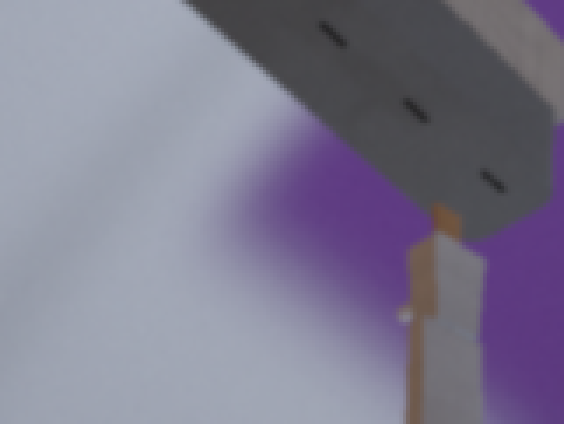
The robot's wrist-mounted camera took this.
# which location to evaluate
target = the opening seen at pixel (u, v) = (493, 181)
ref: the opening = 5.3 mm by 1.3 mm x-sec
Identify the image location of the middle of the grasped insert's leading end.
(446, 210)
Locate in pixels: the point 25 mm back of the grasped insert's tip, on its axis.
(445, 388)
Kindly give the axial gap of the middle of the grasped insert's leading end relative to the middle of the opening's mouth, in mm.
13 mm
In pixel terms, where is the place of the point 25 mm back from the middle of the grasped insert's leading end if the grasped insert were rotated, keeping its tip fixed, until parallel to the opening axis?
(426, 367)
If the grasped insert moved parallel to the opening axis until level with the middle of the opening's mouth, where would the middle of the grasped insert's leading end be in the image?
(455, 148)
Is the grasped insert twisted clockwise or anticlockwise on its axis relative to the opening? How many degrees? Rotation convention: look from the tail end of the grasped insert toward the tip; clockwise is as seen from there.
Unclear from this view: somewhere between 9° clockwise and 25° anticlockwise. I'd look again from closer, or from another side.
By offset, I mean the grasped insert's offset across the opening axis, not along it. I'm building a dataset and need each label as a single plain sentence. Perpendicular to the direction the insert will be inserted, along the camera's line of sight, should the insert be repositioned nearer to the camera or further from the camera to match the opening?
It should be repositioned further from the camera.
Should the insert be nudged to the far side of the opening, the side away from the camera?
Yes
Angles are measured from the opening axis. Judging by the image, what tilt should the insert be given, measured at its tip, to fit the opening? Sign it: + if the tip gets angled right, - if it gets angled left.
6°
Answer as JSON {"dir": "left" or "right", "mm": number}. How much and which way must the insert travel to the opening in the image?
{"dir": "right", "mm": 6}
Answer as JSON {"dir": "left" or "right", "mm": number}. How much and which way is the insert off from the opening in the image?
{"dir": "left", "mm": 6}
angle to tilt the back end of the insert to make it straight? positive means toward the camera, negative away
+9°
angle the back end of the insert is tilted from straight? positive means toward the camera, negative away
-9°
